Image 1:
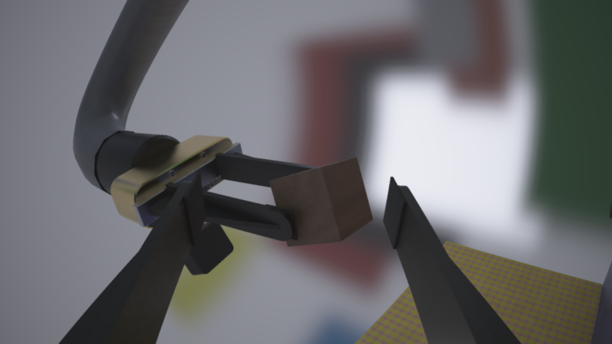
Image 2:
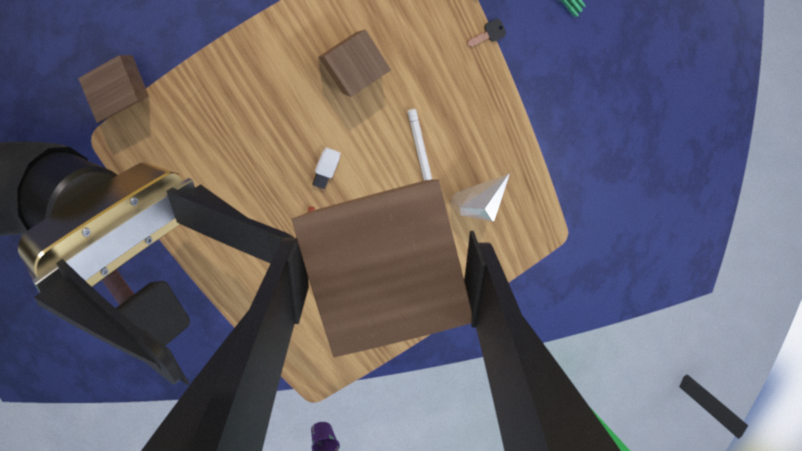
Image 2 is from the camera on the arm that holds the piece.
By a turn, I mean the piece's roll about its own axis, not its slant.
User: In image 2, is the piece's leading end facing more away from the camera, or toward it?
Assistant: away
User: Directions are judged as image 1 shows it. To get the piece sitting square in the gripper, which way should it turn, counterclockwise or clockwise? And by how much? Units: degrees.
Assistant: 16° counterclockwise
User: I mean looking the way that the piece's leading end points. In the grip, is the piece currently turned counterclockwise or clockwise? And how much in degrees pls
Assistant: 16° counterclockwise
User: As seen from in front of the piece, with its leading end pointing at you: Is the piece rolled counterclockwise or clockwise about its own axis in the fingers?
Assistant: clockwise
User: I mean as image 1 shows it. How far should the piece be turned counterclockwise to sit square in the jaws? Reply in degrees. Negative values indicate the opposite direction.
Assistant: 16
